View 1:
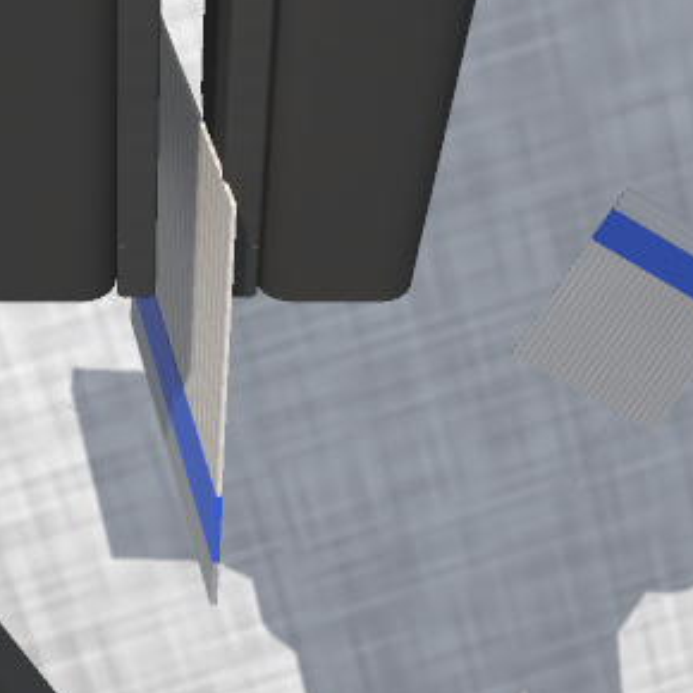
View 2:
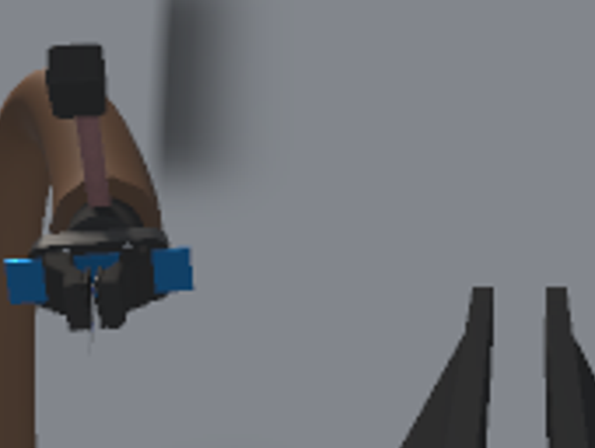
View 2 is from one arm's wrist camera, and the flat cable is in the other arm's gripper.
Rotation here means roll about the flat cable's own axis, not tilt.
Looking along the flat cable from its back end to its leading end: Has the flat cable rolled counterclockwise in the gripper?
yes

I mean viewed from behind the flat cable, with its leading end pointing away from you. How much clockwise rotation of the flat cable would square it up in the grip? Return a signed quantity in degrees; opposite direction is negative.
+10

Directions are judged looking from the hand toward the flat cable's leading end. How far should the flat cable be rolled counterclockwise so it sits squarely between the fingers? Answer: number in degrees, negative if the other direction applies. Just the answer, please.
-10

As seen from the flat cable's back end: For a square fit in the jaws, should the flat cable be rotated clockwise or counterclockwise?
clockwise
